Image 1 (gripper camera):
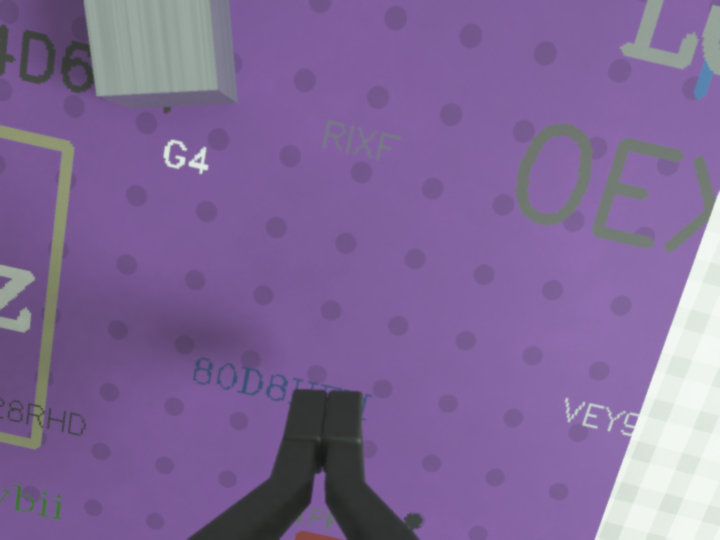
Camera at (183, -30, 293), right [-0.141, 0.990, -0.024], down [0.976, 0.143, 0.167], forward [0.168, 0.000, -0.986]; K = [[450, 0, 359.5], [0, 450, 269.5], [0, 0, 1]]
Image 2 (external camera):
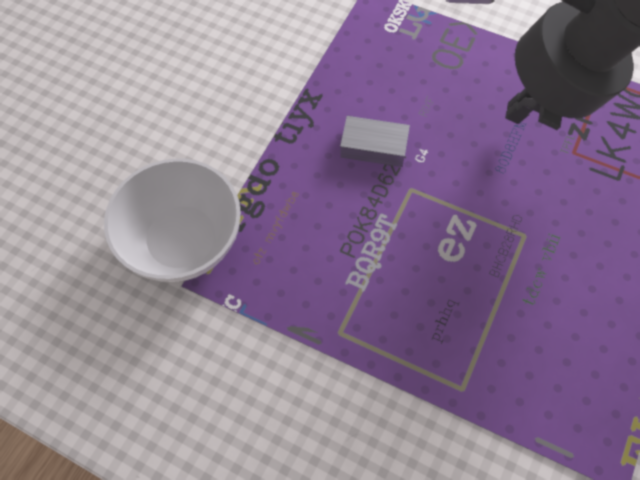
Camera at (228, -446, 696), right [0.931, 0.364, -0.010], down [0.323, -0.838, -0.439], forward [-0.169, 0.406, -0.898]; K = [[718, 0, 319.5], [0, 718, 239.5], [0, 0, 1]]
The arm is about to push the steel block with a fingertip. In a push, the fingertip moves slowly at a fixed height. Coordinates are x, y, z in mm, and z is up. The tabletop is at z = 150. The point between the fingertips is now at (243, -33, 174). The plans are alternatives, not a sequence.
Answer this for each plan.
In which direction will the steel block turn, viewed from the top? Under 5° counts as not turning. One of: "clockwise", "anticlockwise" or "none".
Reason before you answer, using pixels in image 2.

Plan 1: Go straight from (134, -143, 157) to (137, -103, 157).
Center of mass: (374, 141)
Path: (352, 184) to (371, 149)
The line of the push goes through the center of mass.
That leaves almost no lever to turn it.
Answer: none

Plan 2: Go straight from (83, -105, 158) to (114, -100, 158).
Center of mass: (374, 141)
Path: (314, 133) to (348, 138)
The line of the push goes through the center of mass.
That leaves almost no lever to turn it.
Answer: none

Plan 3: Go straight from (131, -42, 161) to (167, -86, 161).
Center of mass: (374, 141)
Path: (387, 93) to (409, 142)
Looking along the push, its line passes 29 mm left of the center of mass.
Pushing on the left turns it clockwise.
Answer: clockwise
